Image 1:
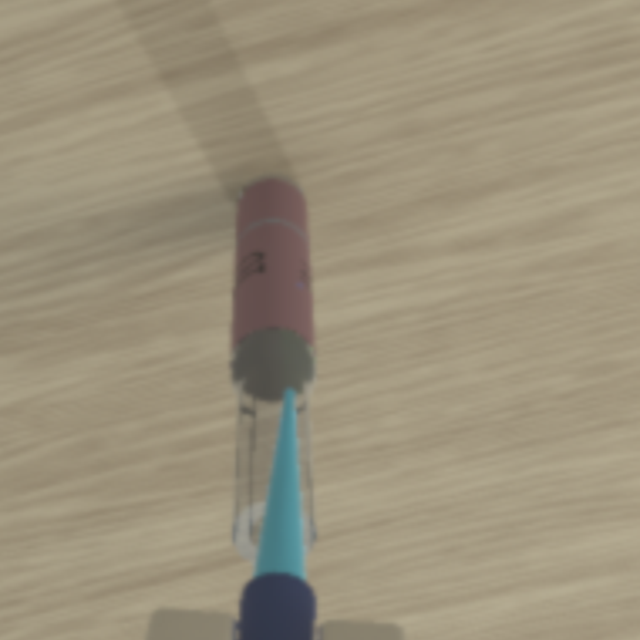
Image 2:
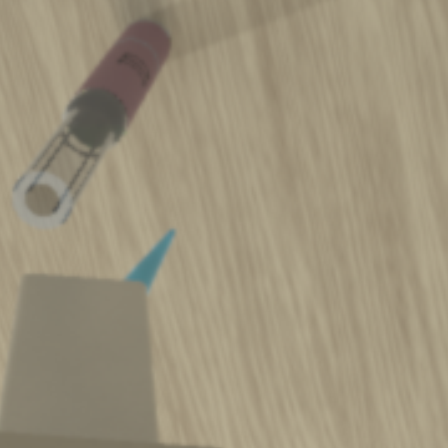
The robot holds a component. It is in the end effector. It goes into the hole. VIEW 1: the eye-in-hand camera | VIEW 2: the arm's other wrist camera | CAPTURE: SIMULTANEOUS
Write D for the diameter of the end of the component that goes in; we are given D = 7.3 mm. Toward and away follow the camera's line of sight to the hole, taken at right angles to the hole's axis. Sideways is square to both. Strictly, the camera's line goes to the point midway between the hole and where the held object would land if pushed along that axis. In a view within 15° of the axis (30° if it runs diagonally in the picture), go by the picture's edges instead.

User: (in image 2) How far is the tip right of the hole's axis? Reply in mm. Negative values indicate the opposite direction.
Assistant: 28
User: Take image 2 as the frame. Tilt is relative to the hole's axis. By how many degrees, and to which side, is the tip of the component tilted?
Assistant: 6° to the right
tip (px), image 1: (289, 392)
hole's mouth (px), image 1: (274, 534)
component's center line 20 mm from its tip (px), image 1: (284, 477)
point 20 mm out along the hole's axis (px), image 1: (274, 613)
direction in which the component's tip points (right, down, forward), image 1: [0.05, -0.61, 0.79]
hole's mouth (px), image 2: (41, 200)
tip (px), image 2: (172, 231)
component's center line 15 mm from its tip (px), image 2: (154, 259)
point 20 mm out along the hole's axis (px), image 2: (16, 239)
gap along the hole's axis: 4 mm
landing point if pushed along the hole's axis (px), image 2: (175, 224)
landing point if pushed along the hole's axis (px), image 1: (289, 380)
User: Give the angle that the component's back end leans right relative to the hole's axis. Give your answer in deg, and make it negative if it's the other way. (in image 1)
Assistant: -3
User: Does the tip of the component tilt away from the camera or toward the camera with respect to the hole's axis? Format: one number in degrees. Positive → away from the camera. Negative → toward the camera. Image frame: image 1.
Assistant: -6
